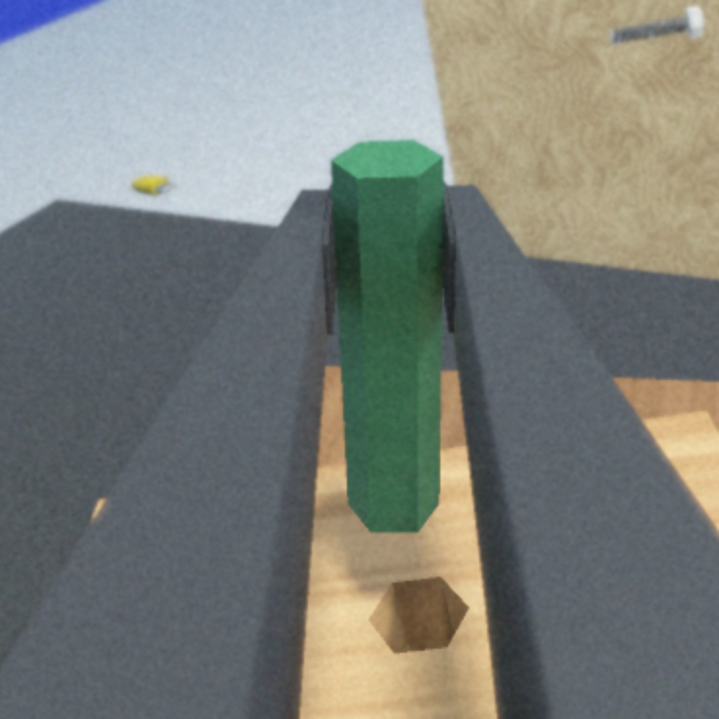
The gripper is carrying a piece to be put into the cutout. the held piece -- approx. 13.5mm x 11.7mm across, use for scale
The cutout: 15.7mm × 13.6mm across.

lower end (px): [393, 503]
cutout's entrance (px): [418, 613]
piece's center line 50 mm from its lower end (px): [387, 192]
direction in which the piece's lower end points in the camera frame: [0.06, 0.87, 0.49]
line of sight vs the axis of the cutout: 42°
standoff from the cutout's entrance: 18.7 mm
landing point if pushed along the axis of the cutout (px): [415, 592]
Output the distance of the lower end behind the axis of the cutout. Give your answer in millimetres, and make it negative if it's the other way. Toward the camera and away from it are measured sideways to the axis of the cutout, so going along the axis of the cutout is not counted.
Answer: +4.1
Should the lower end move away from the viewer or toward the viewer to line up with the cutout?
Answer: toward
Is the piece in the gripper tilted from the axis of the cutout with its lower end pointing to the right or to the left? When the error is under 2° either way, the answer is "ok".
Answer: left
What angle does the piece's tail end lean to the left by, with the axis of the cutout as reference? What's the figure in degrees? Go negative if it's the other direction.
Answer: -10
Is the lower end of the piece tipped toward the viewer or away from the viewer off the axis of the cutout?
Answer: away
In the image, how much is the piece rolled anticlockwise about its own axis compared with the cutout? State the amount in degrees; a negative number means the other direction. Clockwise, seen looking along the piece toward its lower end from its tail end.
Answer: -1
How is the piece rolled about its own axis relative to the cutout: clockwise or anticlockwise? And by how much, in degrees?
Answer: clockwise, 1°
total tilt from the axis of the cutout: 10°
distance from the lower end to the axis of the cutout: 4.2 mm
